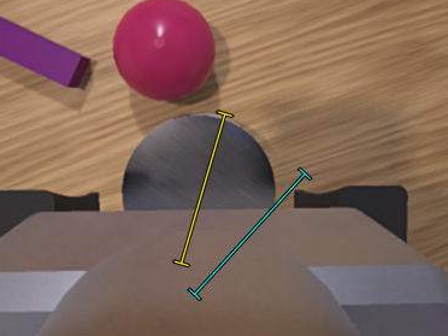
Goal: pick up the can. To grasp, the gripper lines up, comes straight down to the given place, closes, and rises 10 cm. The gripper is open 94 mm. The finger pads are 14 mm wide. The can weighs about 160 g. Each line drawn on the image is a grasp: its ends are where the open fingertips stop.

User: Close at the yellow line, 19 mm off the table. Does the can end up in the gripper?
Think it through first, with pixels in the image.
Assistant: Open fingertips: (181, 263) and (225, 114)
Way in: clear.
The fingers overlap it by 16 mm from their tips.
Width at the pads: 84 mm
Once gripped, the pads press on it head-on.
Weight: about 160 g
Center of mass: (198, 183), 3 mm horizontally from the middle of where it's gripped
The pads can hold that.
Answer: Yes.
